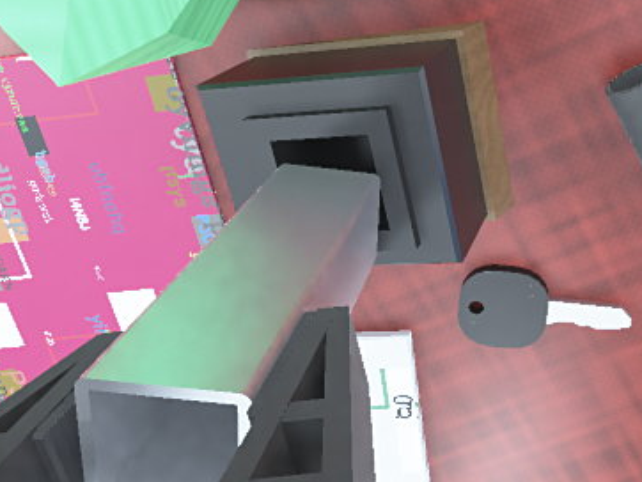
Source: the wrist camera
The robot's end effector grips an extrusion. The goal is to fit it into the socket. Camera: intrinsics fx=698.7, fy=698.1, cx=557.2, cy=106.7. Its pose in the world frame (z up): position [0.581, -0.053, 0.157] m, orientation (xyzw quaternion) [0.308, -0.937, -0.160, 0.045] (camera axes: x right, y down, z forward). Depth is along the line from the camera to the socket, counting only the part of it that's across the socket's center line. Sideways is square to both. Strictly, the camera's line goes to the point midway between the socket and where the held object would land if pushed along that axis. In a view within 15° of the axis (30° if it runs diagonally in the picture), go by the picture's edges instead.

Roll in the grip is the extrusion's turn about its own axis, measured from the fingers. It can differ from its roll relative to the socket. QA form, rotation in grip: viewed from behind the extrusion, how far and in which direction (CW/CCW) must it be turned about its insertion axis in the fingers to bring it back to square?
15° CCW
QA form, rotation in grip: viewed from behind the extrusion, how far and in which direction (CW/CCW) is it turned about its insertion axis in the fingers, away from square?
15° CW
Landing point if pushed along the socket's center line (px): [335, 207]
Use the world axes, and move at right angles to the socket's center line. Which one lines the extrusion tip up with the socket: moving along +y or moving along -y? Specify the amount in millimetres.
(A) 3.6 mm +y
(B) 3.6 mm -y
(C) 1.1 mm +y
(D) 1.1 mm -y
B
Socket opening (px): [330, 186]
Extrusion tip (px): [328, 214]
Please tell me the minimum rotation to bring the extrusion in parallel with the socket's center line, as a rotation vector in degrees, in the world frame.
[-7, 6, 0]
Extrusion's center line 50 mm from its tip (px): [213, 386]
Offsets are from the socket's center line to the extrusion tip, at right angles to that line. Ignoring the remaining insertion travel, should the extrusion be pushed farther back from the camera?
No.
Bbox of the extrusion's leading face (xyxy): [278, 163, 380, 262]
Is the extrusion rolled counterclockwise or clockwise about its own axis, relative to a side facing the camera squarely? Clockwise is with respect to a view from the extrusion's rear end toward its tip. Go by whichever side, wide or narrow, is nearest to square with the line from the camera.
Counterclockwise
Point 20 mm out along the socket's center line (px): [278, 236]
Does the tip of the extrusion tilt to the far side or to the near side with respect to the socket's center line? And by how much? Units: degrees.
Far side, 8°
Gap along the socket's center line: 3.0 mm
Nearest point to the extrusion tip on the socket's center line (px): [323, 192]
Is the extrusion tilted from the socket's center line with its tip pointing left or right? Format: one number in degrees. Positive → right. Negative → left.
-5
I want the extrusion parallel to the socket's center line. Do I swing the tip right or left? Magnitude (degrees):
Right, 5°
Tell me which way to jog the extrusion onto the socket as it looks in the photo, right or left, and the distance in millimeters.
Left, 3.7 millimeters
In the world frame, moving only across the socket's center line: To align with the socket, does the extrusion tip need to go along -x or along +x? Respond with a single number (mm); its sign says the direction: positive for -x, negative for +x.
-3.2
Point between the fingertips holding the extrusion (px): [235, 360]
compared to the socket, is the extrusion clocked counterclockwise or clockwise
clockwise
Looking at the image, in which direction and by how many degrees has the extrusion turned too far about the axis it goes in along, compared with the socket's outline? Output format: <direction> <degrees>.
clockwise 15
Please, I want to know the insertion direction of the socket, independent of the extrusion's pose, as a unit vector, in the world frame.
[-0.10, -0.10, -0.99]
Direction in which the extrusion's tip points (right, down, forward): [0.00, -0.32, 0.95]
